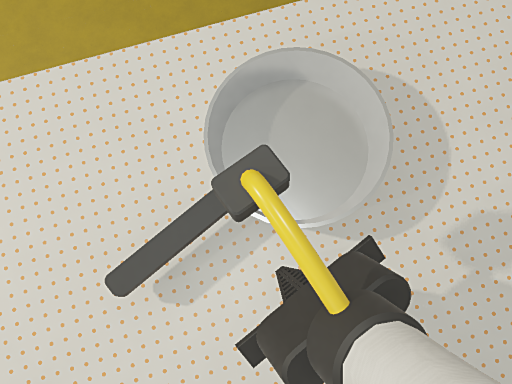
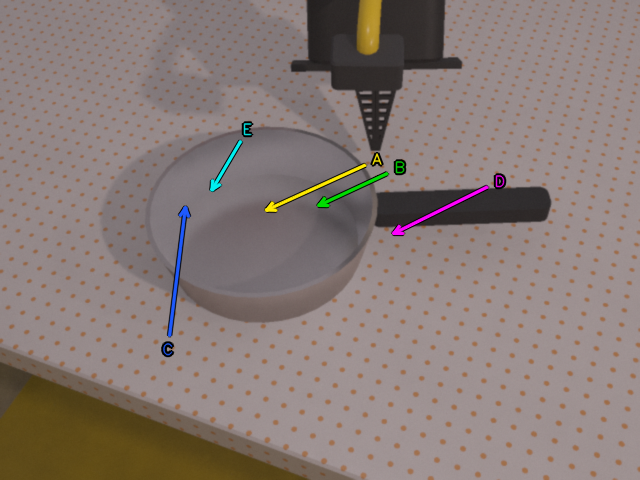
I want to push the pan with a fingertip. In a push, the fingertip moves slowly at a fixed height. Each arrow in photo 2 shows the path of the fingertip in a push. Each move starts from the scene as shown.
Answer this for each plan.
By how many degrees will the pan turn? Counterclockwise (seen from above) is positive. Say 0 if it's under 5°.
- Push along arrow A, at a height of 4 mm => 24
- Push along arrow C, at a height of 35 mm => -35
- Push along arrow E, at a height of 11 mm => 12
